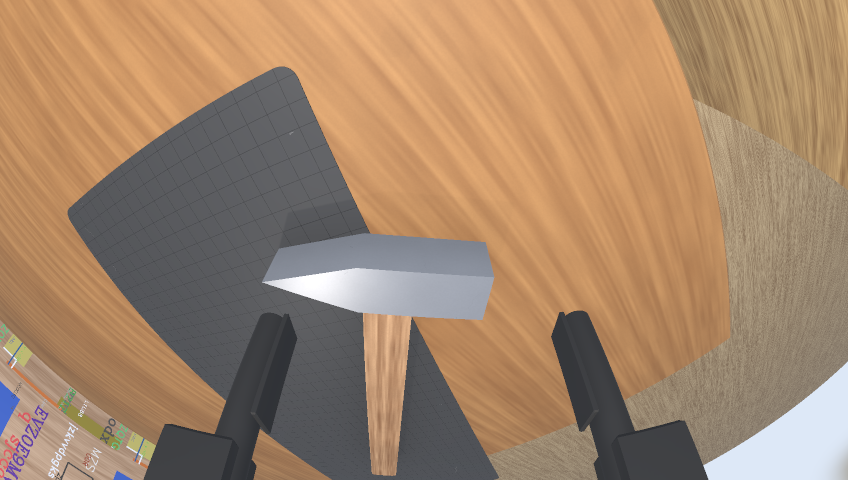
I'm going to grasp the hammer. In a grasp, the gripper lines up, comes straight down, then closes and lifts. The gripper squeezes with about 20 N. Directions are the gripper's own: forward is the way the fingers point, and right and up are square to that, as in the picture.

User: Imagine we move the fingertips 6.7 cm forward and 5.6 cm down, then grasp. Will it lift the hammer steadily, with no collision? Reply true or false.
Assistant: true

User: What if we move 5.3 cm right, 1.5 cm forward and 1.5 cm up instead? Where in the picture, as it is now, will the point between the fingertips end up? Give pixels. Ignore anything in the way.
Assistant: (596, 251)

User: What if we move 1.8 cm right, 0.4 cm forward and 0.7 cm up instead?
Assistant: (488, 298)
